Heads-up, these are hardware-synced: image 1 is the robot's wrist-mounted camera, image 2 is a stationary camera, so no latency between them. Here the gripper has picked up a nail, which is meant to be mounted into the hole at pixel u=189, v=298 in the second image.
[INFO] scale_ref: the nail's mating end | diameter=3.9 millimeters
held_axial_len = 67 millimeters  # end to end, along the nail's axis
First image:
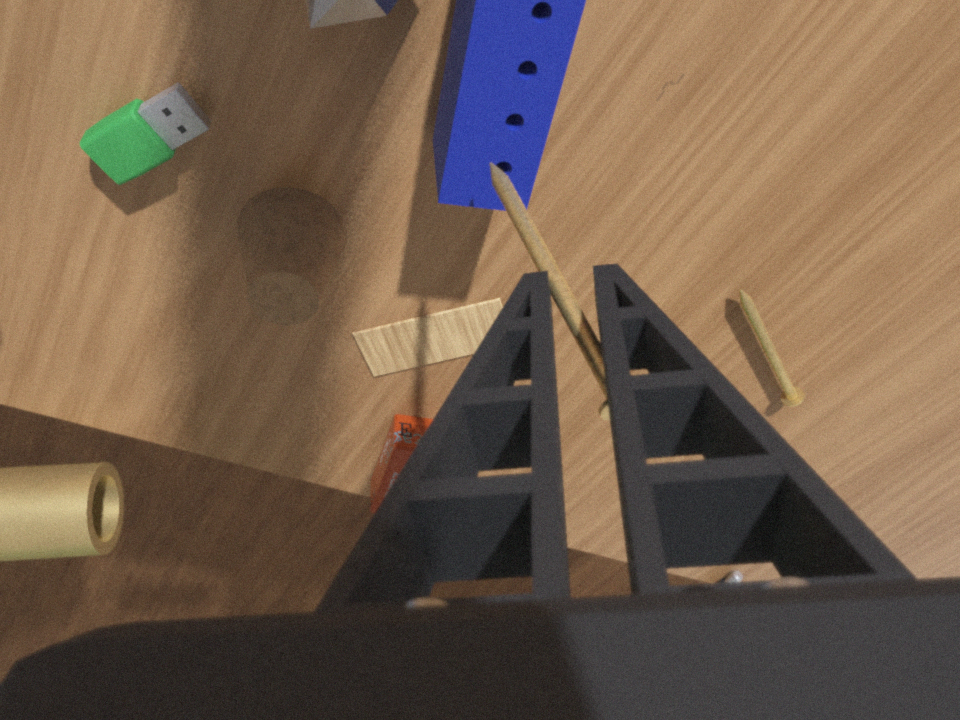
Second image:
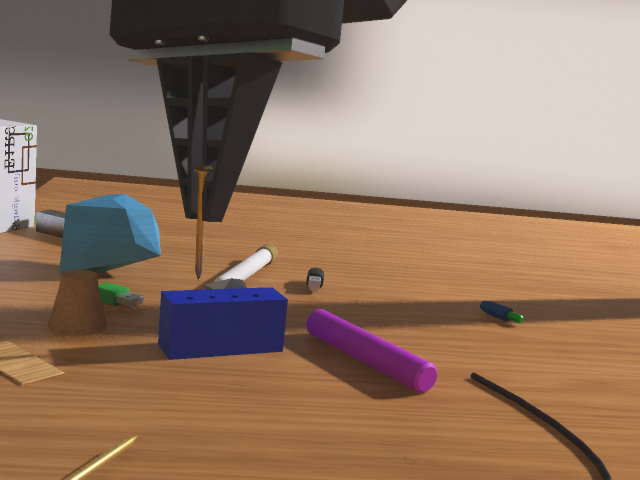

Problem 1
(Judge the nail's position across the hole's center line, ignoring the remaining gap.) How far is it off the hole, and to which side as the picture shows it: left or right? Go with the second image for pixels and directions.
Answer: 4.0 mm to the right
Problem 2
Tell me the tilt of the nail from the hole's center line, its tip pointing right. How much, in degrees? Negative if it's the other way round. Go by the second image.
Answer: 2
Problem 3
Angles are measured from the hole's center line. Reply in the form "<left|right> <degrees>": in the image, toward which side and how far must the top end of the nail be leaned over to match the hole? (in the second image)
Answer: right 2
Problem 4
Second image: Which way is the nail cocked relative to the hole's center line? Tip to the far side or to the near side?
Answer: Far side
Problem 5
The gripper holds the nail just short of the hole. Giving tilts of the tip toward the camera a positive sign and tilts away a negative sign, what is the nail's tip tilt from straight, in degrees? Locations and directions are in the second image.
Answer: -19°
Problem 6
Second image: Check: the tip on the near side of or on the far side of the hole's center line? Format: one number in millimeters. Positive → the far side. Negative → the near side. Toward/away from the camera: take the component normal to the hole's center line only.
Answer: 6.6
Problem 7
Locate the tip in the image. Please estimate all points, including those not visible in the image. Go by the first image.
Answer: [490, 163]
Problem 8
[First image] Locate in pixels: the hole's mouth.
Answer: [503, 169]
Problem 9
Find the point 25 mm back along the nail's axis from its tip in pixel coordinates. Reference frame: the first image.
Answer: [533, 242]
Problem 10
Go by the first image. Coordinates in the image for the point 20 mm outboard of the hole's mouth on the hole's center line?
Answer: [513, 218]
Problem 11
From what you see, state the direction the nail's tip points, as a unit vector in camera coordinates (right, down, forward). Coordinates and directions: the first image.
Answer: [-0.35, -0.79, 0.51]
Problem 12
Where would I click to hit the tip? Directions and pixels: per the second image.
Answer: [198, 280]
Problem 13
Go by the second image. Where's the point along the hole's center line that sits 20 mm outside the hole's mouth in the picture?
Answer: [192, 261]
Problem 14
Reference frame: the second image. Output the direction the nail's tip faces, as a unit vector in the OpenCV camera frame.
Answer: [-0.11, 0.85, 0.52]
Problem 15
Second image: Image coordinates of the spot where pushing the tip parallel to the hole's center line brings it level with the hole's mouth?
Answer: [197, 294]
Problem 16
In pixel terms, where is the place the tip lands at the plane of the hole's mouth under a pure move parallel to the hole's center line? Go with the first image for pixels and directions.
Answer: [487, 144]
